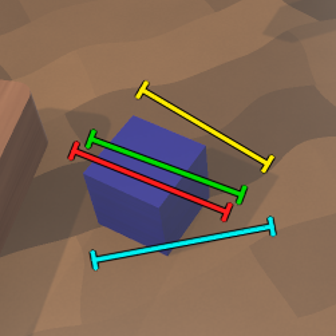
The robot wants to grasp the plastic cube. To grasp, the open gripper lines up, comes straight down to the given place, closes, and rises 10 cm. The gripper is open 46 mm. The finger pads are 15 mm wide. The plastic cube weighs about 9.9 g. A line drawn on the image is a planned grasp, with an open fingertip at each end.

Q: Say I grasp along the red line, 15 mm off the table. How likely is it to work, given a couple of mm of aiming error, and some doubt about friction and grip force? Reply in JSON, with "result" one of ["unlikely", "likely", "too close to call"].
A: {"result": "likely"}
